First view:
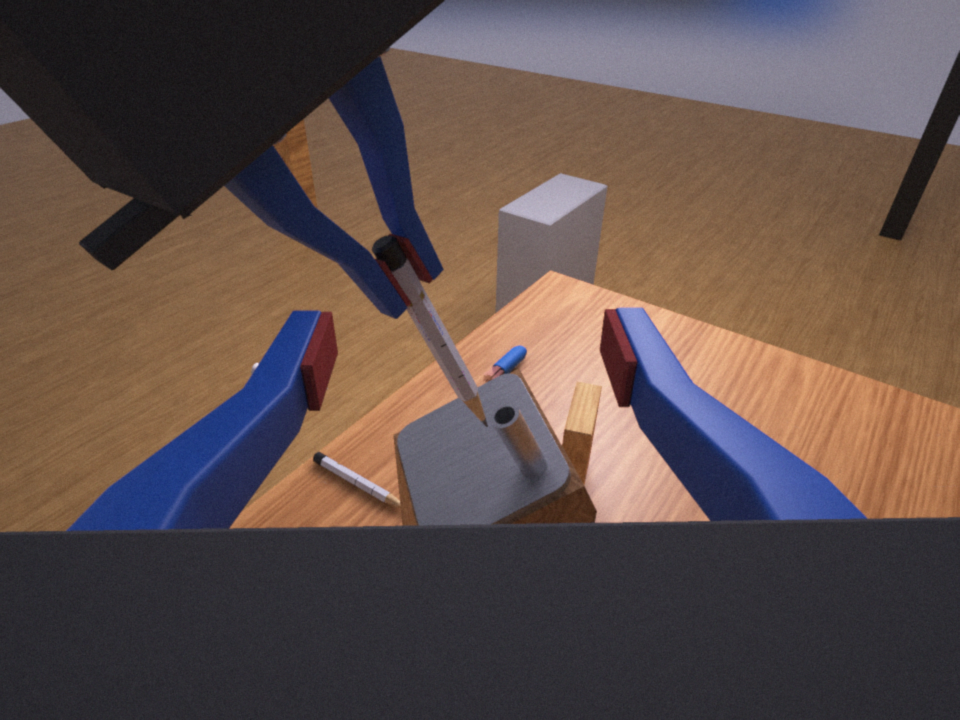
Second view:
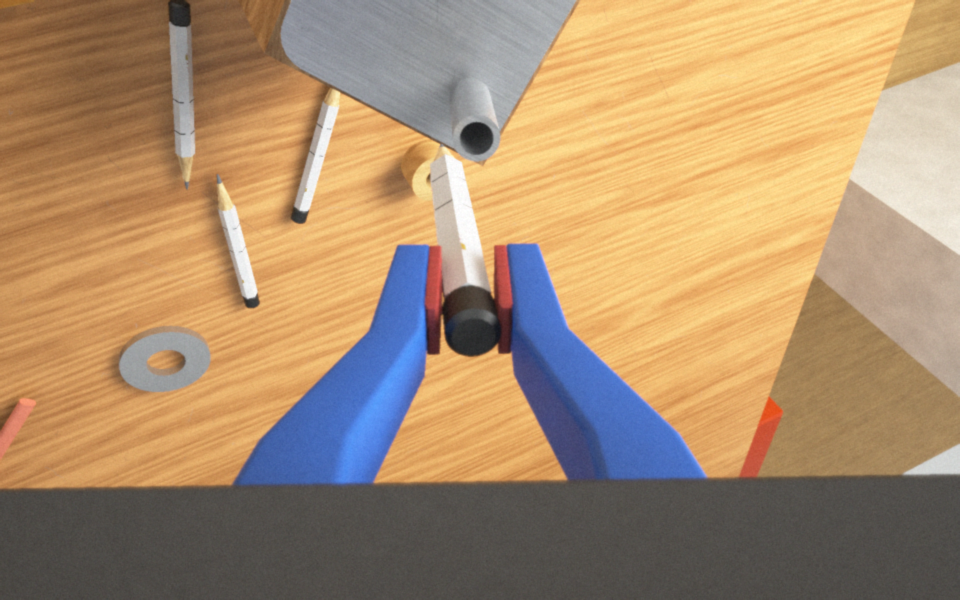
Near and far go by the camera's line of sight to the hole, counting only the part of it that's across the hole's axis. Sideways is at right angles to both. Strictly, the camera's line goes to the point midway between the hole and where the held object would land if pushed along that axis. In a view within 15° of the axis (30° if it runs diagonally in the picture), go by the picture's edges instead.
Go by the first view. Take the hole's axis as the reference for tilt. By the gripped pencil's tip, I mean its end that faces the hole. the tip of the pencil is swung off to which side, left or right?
left
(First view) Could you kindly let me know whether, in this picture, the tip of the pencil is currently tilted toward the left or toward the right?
The tip is tilted toward the left.
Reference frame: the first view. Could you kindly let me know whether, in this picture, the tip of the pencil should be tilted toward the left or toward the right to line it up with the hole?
The tip should be tilted toward the right.
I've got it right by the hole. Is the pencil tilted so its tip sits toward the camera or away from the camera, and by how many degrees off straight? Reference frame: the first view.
Tip toward the camera, 2°
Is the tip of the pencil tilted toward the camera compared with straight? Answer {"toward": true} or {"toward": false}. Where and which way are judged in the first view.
{"toward": true}
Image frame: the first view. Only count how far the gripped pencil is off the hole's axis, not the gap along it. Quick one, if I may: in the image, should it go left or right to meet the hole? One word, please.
right
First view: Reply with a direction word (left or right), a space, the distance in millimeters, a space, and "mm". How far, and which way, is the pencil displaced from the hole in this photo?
left 8.3 mm
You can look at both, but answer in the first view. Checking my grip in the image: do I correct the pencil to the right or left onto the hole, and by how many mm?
Right, 8.3 mm
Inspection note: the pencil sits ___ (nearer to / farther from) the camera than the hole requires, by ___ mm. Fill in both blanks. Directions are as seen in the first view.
Nearer to, 4.2 mm
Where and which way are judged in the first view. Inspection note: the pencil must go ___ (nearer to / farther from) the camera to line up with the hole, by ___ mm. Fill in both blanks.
Farther from, 4.2 mm
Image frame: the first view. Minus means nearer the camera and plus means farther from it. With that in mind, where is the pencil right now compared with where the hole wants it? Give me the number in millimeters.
-4.2 mm
